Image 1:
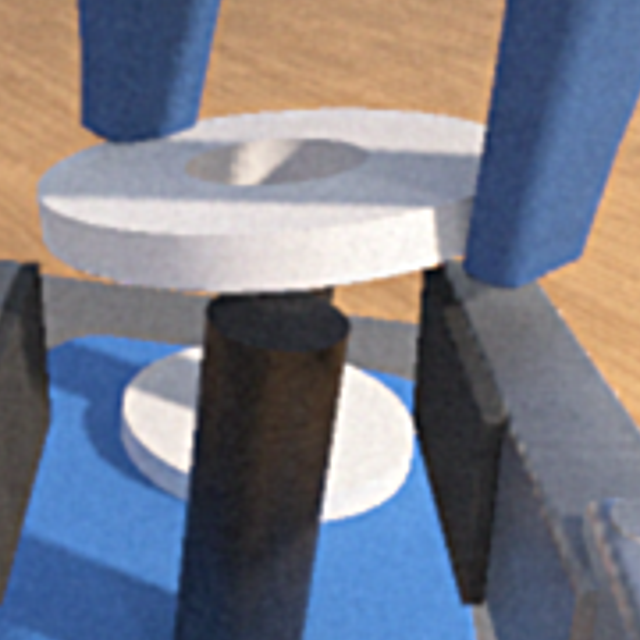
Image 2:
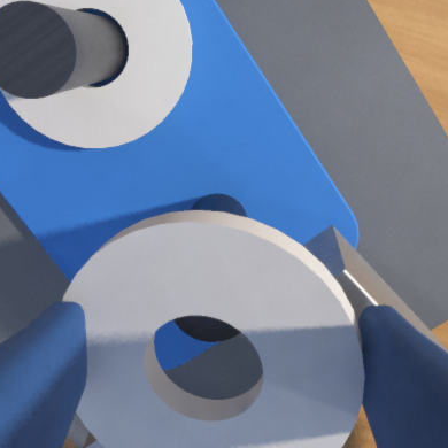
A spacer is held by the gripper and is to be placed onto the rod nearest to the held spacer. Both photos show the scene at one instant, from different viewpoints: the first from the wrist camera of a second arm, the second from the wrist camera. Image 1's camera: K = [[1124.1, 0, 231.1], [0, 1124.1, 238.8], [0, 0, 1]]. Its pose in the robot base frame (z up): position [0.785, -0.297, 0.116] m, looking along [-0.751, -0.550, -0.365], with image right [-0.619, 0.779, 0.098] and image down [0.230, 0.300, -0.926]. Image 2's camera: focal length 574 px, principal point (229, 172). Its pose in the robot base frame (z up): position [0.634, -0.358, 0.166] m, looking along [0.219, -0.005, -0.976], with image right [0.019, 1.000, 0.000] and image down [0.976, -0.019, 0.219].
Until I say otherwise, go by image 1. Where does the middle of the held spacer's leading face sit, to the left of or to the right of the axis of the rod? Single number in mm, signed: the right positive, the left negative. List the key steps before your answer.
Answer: Leading end at (279, 208), rod at (277, 317)
Gap along the axis ≈ 14.2 mm
Pushed straight on, it lands at (265, 322)
Its miss has a component of 11.6 px to the left
Scale that way ≈ 8.53 px/mm
Offset = 11.6 / 8.53 = 1.4 mm
Answer: -1.4
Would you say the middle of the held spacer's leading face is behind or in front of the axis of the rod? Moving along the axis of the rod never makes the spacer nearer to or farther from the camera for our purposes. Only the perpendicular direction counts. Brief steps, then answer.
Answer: Image 1: leading end at (279, 208), rod at (277, 317)
Image 2: leading end at (209, 350), rod at (212, 302)
Let g be the gap along the axis, d the offset away from image 1's camera, and s the offset to the right in image 1
s ≈ -1.4 mm
In image 1 it looks 12.0 mm out along the axis: 0.91 g + 0.42 d = 12.0
In image 2 it looks 8.2 mm out along the axis: 0.43 g - 0.7 d - 0.56 s = 8.2
Solving: g = 14.1 mm, d = -1.9 mm
Answer: In front
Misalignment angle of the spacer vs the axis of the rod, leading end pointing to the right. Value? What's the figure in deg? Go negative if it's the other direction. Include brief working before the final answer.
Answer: Leading end at (279, 208)
10 mm back along its center line: (273, 121)
If it were straight, that would be at (289, 122)
The difference has a component of 16.8 px to the left
At about 9.18 px/mm, that's 16.8 / 9.18 = 1.8 mm
Its tail end leans asin(1.8 / 10) = 10° that way, so its leading end points to the right
Answer: 10
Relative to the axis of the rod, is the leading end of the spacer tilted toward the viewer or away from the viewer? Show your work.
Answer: If it were straight, the spacer would be seen about 70° from end-on
It's seen about 73° from end-on
Its tail end leans 73 - 70 = 3° away from the viewer, so its leading end points toward the viewer
Answer: Toward
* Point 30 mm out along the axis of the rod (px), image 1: (309, 67)
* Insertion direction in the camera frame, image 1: [-0.10, 0.93, 0.37]
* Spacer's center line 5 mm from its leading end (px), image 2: (203, 367)
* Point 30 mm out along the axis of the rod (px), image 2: (206, 391)
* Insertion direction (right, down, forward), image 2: [0.00, -0.22, 0.98]
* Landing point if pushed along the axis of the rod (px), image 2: (212, 313)
